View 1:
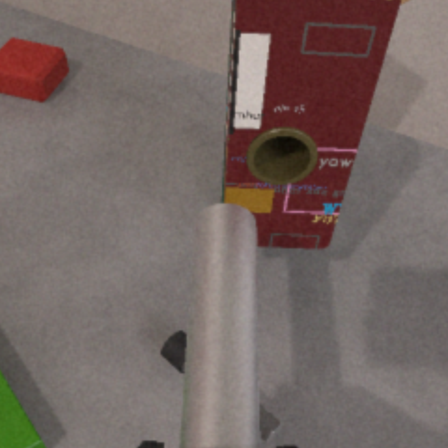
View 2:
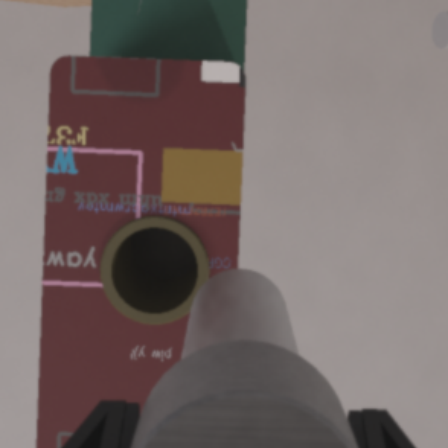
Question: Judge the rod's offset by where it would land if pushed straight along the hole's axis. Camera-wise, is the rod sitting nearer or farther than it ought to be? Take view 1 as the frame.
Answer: nearer
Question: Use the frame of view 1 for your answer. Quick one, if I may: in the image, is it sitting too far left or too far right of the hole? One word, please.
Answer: left
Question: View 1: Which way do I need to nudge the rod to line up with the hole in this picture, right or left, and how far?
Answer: Right, 18 mm
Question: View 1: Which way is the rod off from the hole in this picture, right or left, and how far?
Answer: Left, 18 mm
